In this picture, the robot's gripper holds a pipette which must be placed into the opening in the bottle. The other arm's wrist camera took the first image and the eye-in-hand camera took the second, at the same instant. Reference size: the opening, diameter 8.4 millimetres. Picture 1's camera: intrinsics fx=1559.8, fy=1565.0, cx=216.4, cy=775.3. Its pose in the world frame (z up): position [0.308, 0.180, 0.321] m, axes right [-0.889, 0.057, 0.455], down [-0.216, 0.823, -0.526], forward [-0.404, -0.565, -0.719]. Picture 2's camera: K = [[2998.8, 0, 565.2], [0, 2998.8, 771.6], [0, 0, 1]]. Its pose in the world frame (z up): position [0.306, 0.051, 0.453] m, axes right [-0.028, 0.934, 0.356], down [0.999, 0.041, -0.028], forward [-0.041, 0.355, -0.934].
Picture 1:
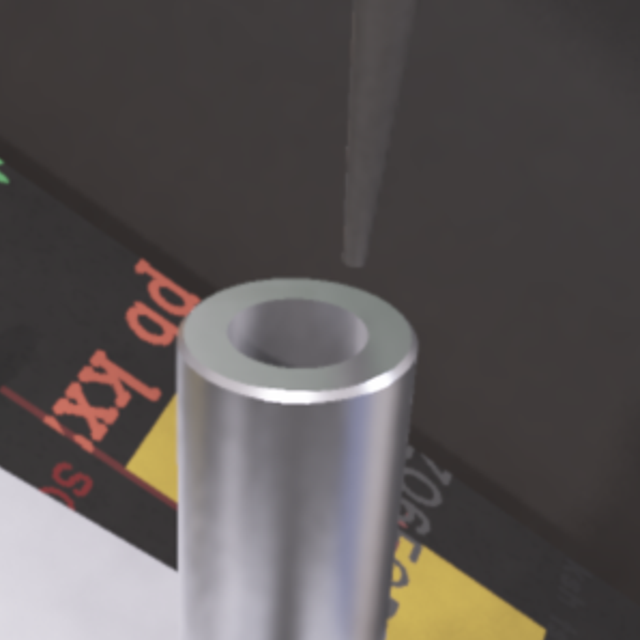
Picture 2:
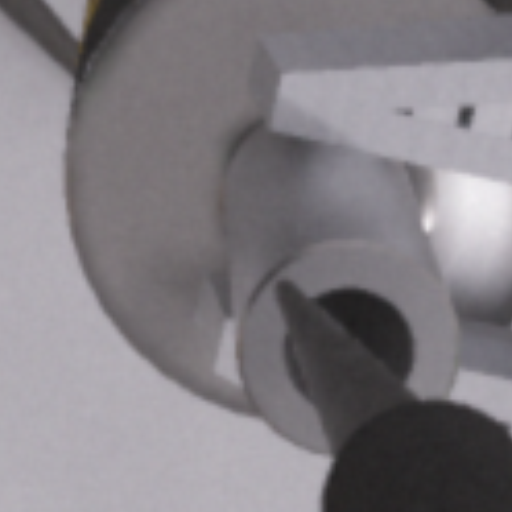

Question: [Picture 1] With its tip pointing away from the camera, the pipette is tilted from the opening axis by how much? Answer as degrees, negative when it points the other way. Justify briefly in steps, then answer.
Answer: Tip at (354, 260)
10 mm back along its center line: (374, 103)
If it were straight, that would be at (367, 93)
The difference has a component of 8.2 px towards the camera
At about 6.88 px/mm, that's 8.2 / 6.88 = 1.2 mm
Its back end leans asin(1.2 / 10) = 7° that way, so its tip points away from the camera
Final answer: 7
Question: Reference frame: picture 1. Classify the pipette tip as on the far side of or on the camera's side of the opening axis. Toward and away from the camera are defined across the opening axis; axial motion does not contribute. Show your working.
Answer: Picture 1: tip at (354, 260), opening at (297, 332)
Picture 2: tip at (284, 290), opening at (349, 352)
Let g be the gap along the axis, d the offset away from picture 1's camera, and s the offset to the right in picture 1
s ≈ 3.2 mm
In picture 1 it looks 4.3 mm out along the axis: 0.88 g + 0.48 d - 0.01 s = 4.3
In picture 2 it looks -3.2 mm across the axis (right is positive): -0.88 d + 0.47 s = -3.2
Solving: g = 2.0 mm, d = 5.3 mm
Final answer: Far side
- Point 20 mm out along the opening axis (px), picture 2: (368, 444)
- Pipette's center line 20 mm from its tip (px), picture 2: (342, 376)
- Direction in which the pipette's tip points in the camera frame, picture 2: [-0.25, -0.39, 0.89]
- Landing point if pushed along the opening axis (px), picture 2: (283, 282)
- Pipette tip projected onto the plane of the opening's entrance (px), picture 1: (352, 292)
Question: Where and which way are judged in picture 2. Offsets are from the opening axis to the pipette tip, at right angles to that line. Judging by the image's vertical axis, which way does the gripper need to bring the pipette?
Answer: Down
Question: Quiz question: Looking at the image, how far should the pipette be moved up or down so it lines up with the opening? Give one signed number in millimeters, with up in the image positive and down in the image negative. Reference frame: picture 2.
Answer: -4.7 mm
